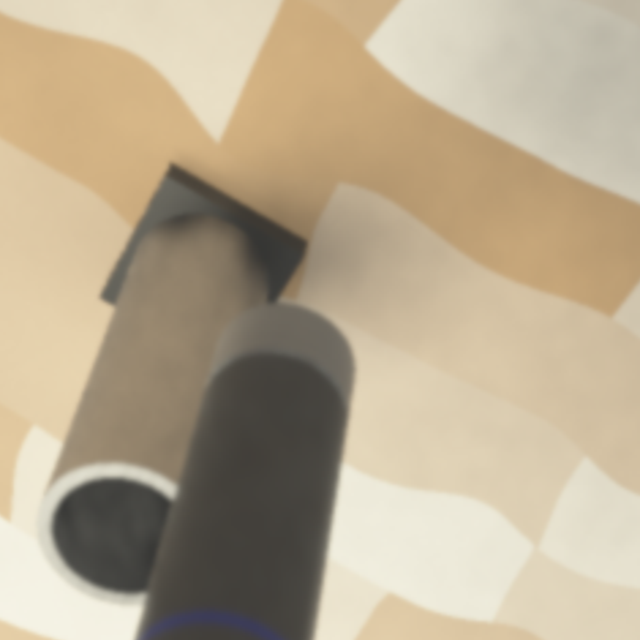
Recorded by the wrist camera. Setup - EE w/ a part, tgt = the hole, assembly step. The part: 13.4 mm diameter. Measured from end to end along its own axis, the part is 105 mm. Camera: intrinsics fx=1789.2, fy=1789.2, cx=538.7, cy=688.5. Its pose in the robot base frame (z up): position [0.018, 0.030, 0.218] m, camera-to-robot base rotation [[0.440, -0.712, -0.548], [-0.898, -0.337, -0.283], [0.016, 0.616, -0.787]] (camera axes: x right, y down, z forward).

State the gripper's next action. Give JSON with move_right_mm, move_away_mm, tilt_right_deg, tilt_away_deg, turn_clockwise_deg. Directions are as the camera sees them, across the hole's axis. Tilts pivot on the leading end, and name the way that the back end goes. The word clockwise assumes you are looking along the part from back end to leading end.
{"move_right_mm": -11.3, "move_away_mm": 26.3, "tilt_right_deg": 0, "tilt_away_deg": -2, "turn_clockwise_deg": 0}

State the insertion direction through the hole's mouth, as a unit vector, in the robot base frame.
[0.00, 0.00, -1.00]

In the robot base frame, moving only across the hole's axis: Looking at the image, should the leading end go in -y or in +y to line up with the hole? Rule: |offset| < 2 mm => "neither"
+y

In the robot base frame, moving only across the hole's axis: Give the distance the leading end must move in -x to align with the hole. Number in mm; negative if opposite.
27.5

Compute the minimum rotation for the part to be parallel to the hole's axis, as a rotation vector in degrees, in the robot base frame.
[0, 2, 0]
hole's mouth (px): (122, 537)
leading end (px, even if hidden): (286, 361)
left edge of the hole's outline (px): (51, 518)
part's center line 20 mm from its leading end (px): (262, 475)
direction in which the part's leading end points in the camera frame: [0.00, -0.64, 0.77]
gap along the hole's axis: 2.2 mm
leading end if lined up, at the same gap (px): (118, 548)
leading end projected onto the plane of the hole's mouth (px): (289, 350)
